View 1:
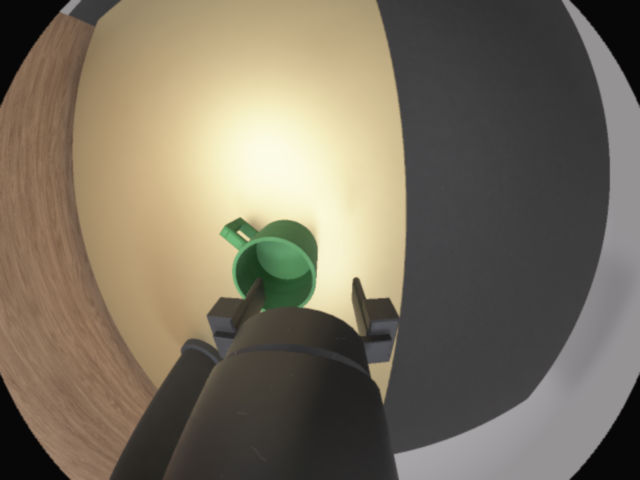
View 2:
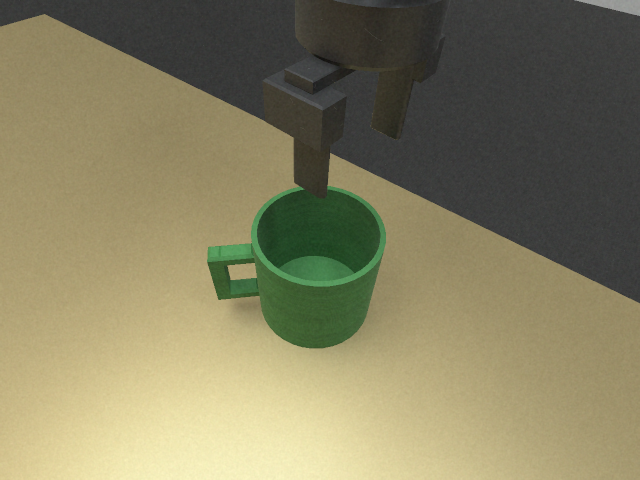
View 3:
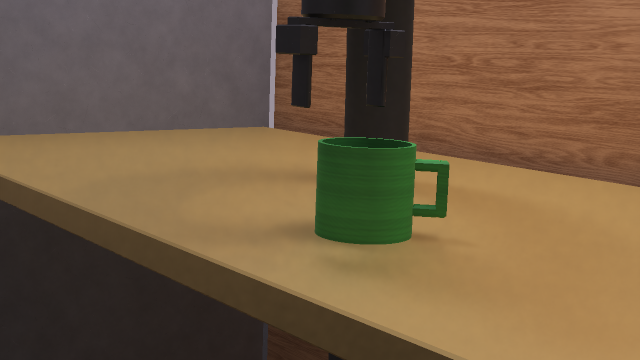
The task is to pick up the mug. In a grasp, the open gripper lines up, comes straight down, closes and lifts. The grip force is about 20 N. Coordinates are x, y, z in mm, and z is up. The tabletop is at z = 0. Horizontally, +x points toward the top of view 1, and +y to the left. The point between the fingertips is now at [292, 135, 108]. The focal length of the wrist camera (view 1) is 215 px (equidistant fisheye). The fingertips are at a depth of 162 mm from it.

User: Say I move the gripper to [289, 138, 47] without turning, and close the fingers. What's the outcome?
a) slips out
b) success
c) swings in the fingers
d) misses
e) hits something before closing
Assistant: b

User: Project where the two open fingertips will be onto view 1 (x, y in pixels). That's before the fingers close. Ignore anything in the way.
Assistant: [276, 263] and [341, 262]

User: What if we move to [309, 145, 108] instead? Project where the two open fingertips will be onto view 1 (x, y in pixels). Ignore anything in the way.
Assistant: [249, 270] and [339, 270]
